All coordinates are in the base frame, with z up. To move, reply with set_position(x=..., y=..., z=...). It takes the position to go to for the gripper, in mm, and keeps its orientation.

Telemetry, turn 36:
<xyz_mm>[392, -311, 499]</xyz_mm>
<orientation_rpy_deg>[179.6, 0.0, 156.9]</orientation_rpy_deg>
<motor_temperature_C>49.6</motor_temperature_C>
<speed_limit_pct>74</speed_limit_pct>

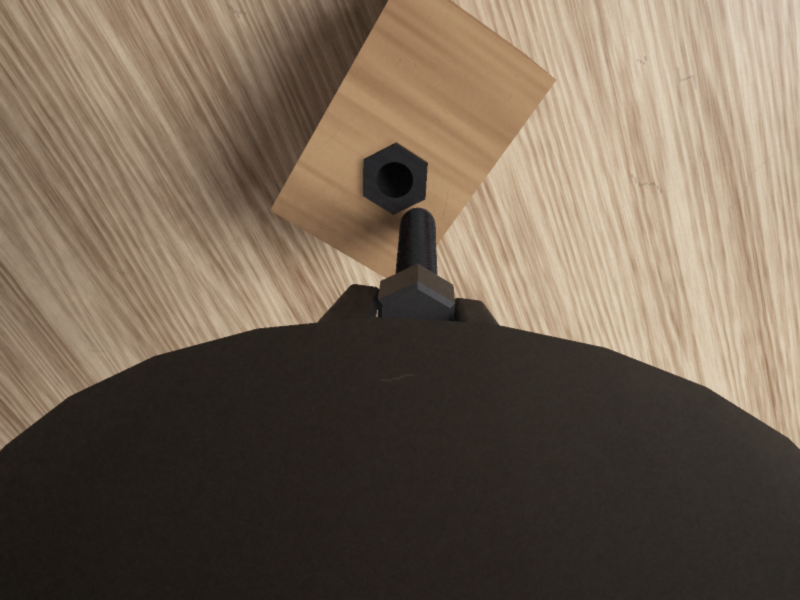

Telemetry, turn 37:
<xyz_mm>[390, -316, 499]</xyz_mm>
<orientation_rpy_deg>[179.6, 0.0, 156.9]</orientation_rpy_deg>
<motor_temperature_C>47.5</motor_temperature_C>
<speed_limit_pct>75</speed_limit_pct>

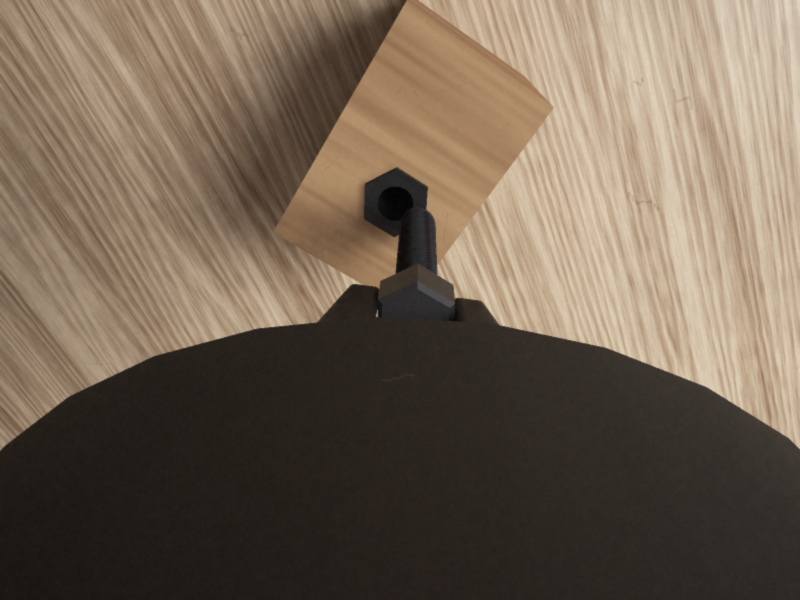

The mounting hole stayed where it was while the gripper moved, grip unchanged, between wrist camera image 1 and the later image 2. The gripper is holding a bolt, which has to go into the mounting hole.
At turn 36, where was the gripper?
[392, -311, 499]
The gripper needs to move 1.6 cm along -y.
set_position(x=390, y=-332, z=499)
